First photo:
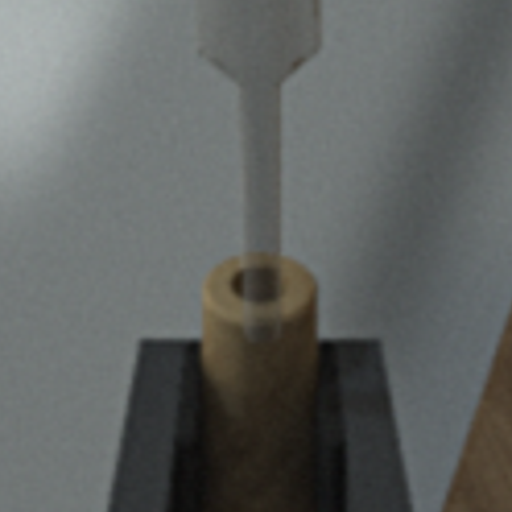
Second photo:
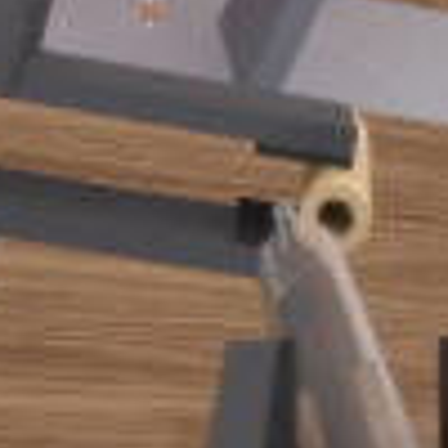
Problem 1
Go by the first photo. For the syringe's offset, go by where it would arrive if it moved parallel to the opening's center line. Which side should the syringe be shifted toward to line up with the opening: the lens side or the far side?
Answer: the far side

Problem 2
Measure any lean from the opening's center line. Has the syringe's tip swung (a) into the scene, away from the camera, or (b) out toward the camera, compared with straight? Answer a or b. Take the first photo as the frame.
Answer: b

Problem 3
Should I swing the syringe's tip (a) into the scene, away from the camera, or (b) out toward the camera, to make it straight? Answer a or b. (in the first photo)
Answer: a

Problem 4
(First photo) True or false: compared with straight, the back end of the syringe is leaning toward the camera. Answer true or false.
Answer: false
